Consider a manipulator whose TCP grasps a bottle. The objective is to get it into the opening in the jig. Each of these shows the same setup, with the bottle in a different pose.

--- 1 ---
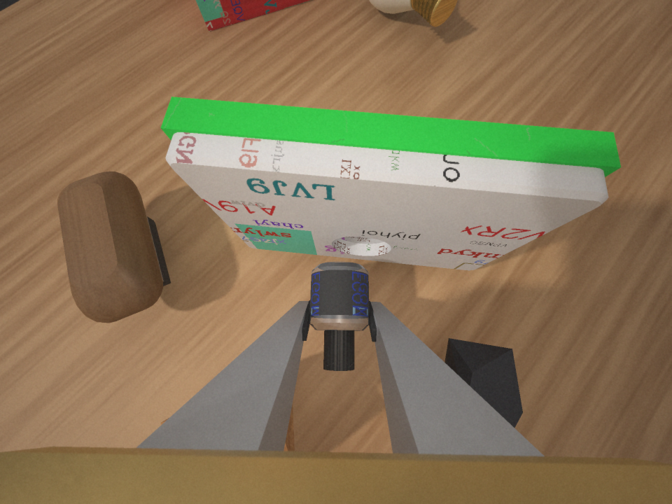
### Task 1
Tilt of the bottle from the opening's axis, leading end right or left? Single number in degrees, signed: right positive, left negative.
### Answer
-5
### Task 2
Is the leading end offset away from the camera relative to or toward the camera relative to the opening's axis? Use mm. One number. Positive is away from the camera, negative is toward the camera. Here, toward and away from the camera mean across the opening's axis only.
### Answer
1.5
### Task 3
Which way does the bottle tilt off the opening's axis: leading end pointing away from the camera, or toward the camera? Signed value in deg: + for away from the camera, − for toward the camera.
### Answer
0
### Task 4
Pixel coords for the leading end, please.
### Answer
(339, 267)
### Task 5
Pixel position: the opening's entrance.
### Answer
(361, 247)
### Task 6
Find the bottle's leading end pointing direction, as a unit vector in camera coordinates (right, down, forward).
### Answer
[0.01, -0.96, 0.29]

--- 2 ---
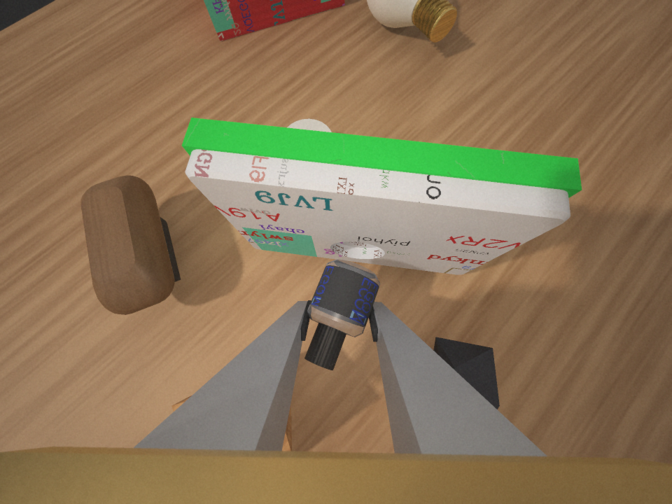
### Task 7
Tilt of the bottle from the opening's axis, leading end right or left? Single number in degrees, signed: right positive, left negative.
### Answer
14
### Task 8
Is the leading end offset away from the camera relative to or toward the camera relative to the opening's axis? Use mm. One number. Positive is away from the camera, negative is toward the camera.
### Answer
-7.0
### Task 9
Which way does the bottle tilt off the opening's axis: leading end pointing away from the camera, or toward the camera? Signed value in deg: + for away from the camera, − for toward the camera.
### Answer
1
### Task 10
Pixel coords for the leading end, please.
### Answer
(355, 269)
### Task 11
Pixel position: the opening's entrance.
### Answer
(357, 251)
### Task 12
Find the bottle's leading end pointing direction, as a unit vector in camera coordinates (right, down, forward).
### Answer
[0.37, -0.89, 0.27]

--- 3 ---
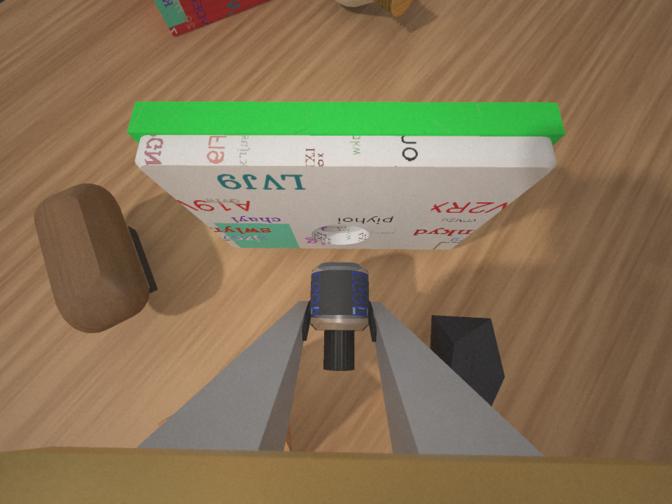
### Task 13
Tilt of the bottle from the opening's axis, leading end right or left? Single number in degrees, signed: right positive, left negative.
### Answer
0
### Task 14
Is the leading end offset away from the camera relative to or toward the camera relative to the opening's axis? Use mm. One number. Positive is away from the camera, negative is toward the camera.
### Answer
0.0
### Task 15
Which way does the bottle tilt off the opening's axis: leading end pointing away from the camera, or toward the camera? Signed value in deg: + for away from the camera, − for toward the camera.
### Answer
0
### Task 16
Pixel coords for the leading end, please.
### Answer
(339, 267)
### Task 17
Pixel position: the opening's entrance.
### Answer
(340, 235)
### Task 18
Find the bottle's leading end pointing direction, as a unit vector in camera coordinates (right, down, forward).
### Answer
[0.01, -0.96, 0.29]

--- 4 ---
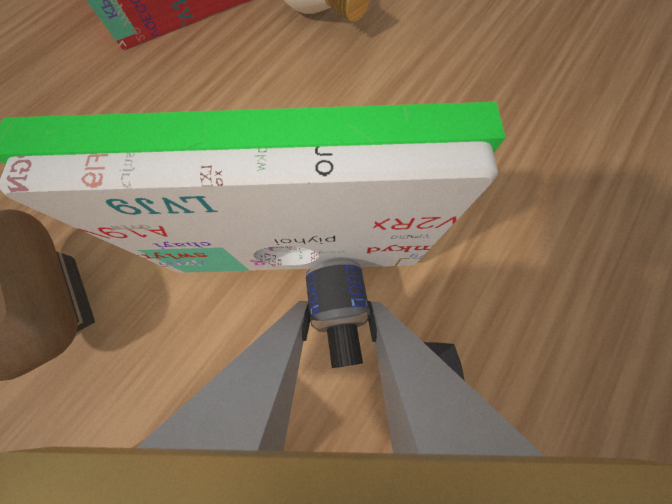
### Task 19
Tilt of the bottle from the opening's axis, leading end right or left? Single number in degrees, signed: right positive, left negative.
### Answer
-6
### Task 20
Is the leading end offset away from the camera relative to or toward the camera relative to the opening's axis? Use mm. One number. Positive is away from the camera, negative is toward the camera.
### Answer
7.7
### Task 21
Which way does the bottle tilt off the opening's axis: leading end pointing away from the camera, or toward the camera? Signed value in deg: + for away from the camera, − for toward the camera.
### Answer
5
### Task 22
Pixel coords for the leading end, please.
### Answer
(332, 266)
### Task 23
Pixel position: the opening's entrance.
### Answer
(286, 256)
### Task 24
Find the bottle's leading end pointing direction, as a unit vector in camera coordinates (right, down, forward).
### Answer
[-0.14, -0.91, 0.38]

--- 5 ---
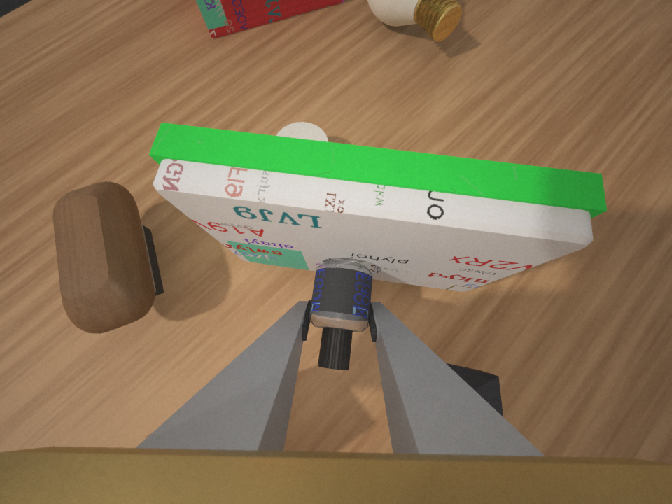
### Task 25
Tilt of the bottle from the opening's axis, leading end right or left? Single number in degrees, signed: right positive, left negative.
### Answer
-1
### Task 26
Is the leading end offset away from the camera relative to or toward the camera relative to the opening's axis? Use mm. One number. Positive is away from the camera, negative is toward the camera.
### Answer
0.0
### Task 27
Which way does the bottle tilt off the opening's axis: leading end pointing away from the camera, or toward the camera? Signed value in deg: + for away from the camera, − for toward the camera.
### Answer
2
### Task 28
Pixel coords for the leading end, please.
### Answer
(345, 266)
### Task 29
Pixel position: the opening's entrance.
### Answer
(351, 266)
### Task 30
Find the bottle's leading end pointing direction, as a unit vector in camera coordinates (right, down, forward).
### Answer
[0.12, -0.94, 0.31]

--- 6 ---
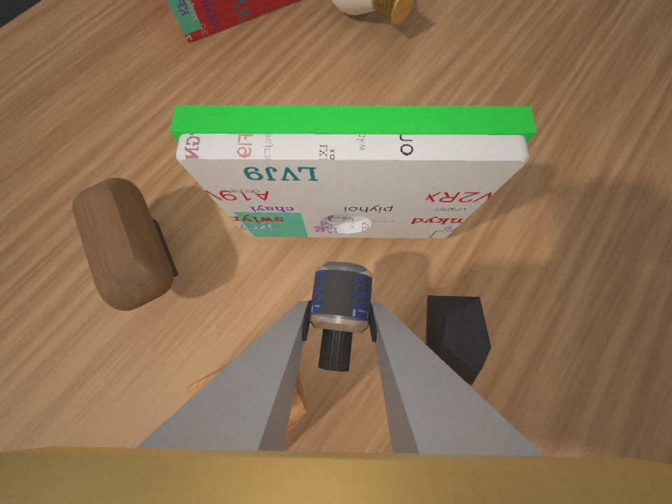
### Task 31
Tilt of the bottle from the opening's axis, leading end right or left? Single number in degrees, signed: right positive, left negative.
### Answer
6
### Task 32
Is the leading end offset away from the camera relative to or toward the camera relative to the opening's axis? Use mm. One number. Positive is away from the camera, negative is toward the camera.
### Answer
-10.2
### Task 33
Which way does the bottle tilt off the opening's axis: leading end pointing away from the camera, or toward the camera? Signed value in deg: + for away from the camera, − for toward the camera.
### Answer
-1
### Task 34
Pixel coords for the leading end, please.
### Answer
(344, 267)
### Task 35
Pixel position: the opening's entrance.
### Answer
(345, 224)
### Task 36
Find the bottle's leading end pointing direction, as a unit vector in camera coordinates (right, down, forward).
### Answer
[0.12, -0.96, 0.27]

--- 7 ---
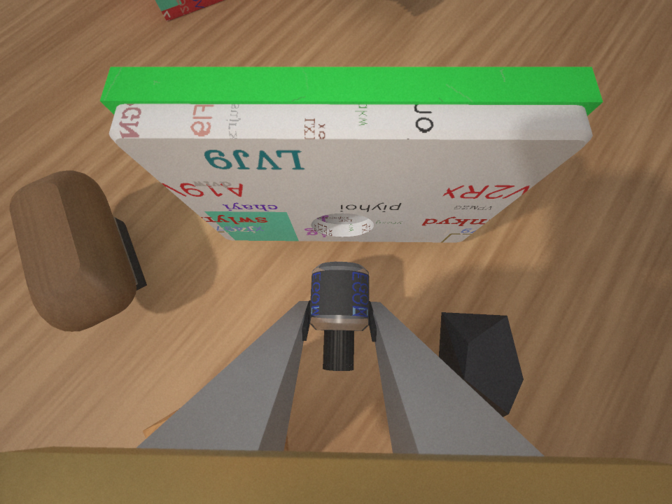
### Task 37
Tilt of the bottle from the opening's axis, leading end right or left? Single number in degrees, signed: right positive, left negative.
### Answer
1
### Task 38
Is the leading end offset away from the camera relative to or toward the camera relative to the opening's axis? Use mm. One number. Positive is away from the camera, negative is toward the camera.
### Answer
8.3
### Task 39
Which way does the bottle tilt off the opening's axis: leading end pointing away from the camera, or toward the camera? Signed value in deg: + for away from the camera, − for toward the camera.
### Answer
0
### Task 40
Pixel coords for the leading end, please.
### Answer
(340, 267)
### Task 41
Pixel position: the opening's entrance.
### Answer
(342, 226)
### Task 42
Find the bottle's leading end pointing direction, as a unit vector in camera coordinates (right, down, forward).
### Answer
[0.03, -0.96, 0.28]

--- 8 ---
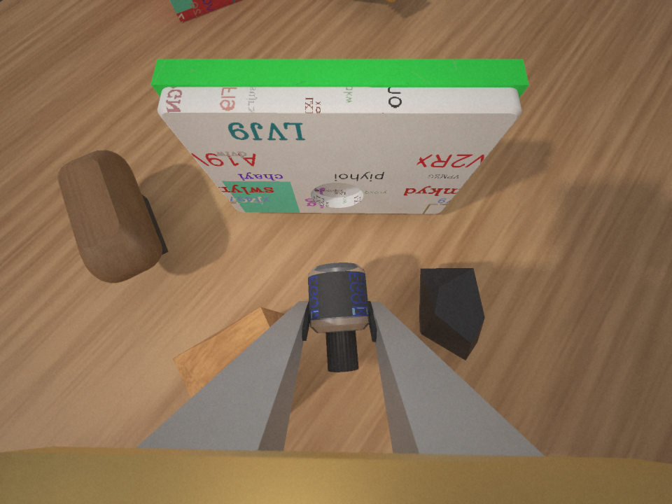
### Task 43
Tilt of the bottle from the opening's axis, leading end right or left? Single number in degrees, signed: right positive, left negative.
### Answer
-5
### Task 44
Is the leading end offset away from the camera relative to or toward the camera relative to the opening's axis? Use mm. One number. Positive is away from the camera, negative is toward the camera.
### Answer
-5.1
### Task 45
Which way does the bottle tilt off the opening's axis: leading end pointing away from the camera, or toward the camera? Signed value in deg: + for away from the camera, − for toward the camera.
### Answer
-2
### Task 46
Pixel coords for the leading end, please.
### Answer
(335, 267)
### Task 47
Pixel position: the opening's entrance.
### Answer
(337, 196)
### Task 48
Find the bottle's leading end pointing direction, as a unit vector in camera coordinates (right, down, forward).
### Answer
[-0.07, -0.96, 0.25]
